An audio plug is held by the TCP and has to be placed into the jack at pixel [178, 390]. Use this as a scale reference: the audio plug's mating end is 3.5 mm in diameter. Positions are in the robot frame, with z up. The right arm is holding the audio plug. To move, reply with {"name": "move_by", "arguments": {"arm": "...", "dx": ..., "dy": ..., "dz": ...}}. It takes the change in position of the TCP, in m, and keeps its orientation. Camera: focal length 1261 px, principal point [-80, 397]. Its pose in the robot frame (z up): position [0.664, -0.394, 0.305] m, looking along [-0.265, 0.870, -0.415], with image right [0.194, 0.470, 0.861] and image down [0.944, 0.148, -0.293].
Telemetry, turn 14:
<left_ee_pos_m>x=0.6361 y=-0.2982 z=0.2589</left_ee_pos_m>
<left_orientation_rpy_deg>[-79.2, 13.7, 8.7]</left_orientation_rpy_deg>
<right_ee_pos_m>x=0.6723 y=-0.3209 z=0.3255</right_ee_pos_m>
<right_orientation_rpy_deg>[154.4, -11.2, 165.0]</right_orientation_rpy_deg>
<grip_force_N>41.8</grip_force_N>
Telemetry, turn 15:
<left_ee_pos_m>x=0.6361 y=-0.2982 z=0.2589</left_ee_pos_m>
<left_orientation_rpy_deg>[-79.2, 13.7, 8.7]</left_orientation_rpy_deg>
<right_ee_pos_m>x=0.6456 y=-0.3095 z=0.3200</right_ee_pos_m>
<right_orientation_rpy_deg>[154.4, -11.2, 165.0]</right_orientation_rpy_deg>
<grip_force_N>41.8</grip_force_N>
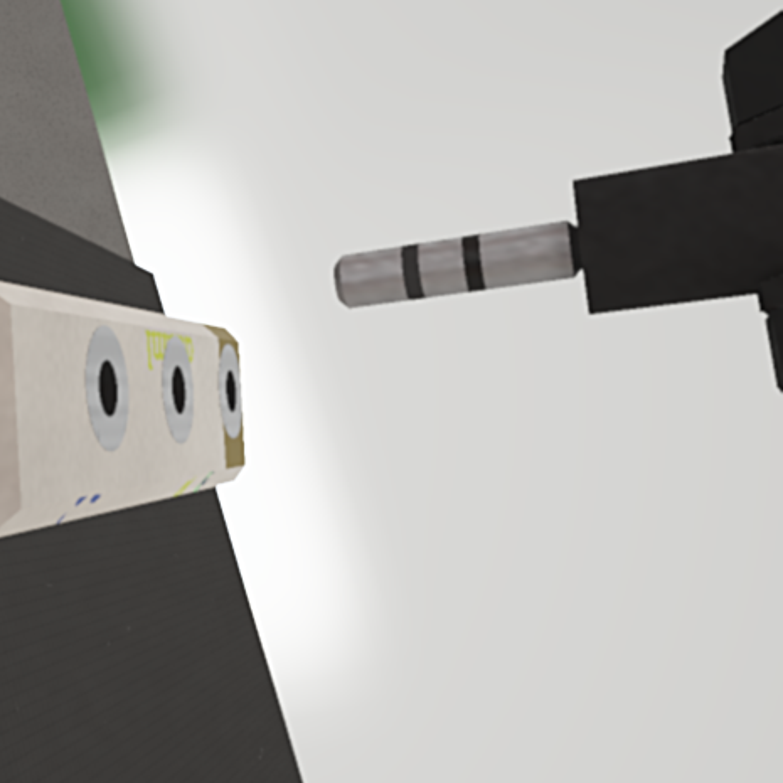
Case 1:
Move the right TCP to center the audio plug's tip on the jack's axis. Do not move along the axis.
{"name": "move_by", "arguments": {"arm": "right", "dx": 0.0037, "dy": 0.0144, "dz": -0.0009}}

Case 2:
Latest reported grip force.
41.8 N
